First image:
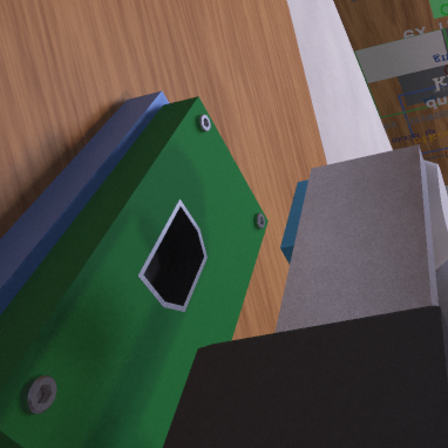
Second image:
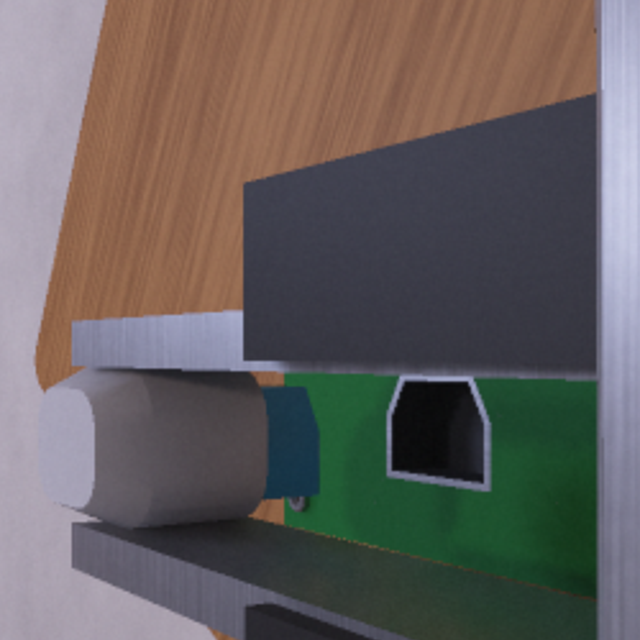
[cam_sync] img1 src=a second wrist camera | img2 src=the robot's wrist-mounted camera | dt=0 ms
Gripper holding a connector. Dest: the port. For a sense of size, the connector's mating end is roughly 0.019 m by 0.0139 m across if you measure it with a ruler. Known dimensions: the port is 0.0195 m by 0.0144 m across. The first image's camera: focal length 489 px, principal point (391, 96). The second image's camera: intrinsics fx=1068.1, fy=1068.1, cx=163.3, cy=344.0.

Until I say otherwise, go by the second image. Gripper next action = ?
It's lined up and straight, so push it straight in.
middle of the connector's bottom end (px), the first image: (300, 235)
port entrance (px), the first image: (179, 259)
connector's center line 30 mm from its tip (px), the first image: (437, 208)
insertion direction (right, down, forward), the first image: [-0.96, 0.22, 0.15]
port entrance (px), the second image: (435, 428)
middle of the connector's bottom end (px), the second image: (277, 436)
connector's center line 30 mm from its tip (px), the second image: (78, 445)
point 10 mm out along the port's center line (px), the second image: (384, 431)
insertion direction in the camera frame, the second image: [0.87, 0.00, 0.49]
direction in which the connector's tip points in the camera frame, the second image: [0.87, 0.00, 0.49]
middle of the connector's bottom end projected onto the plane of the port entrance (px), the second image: (435, 428)
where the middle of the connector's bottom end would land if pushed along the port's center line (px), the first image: (179, 259)
